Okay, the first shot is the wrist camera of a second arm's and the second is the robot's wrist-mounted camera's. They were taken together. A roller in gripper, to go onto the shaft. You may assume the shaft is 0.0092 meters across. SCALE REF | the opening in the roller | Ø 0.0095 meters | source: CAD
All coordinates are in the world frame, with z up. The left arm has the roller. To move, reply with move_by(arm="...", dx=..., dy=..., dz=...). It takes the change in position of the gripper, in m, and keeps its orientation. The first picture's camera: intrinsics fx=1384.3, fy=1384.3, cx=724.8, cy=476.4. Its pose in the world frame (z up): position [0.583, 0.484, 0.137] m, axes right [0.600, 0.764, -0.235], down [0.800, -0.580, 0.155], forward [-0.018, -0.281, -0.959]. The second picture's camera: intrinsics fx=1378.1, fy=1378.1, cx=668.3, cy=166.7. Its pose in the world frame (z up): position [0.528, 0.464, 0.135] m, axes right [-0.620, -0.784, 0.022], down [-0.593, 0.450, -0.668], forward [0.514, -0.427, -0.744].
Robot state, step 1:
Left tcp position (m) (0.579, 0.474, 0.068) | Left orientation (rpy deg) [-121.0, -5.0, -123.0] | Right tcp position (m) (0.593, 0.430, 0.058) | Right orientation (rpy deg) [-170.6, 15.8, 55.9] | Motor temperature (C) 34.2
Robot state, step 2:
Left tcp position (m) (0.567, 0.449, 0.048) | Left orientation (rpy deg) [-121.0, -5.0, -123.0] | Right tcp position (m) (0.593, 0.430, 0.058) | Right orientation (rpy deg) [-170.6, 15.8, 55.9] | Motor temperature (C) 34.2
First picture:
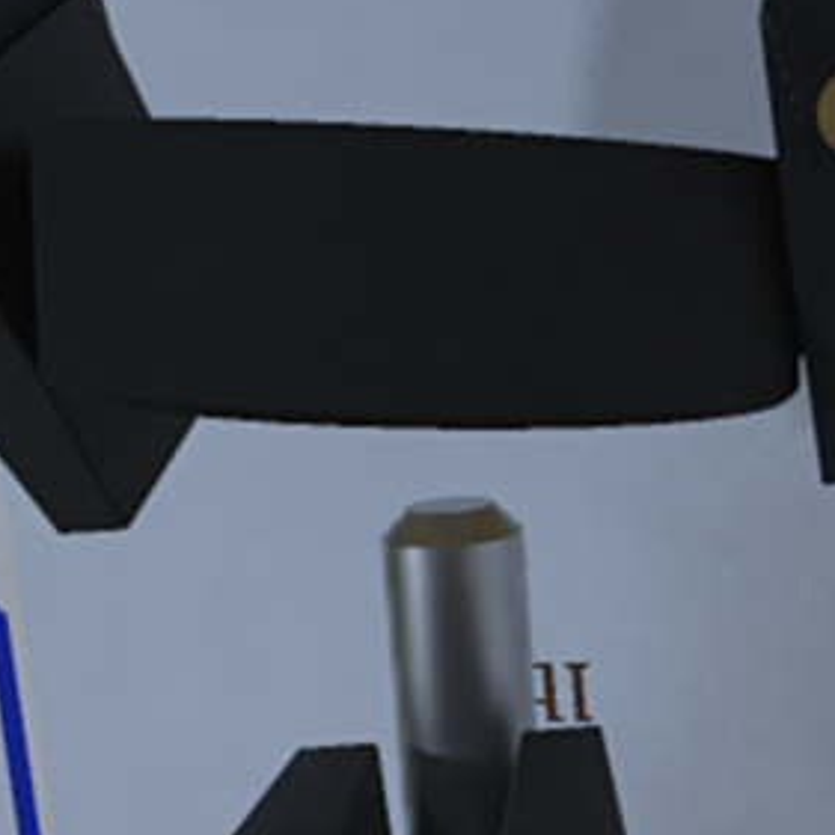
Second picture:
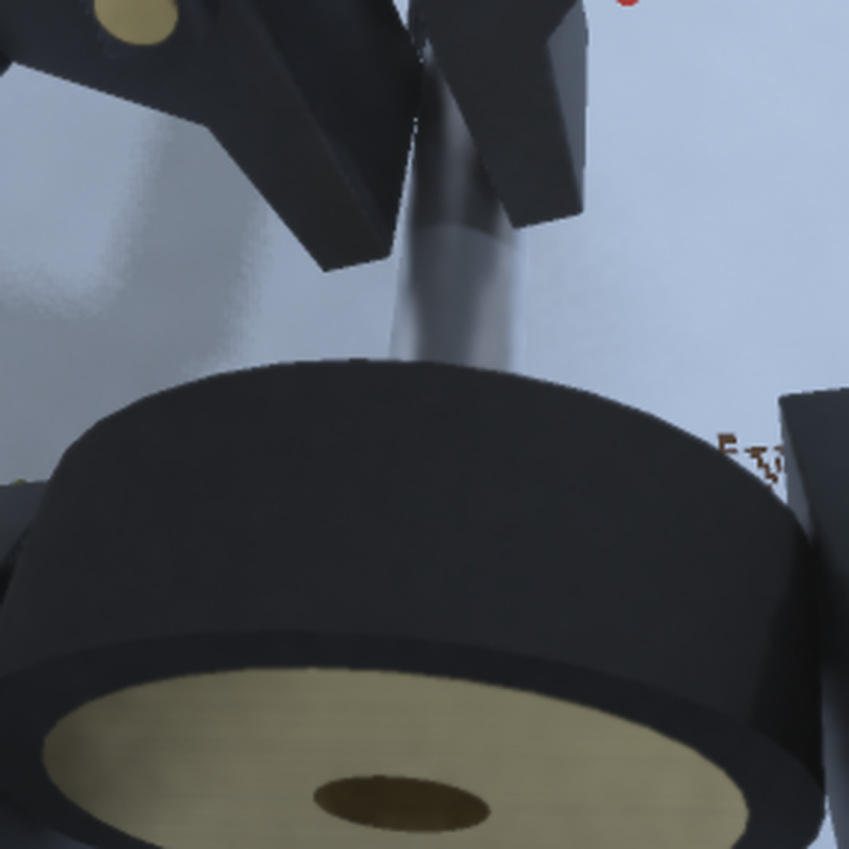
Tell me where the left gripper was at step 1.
(0.579, 0.474, 0.068)
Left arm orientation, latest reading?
[-121.0, -5.0, -123.0]
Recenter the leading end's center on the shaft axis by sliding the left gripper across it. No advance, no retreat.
move_by(arm="left", dx=0.000, dy=0.000, dz=0.000)
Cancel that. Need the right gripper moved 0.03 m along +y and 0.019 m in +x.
move_by(arm="right", dx=0.019, dy=0.030, dz=0.000)
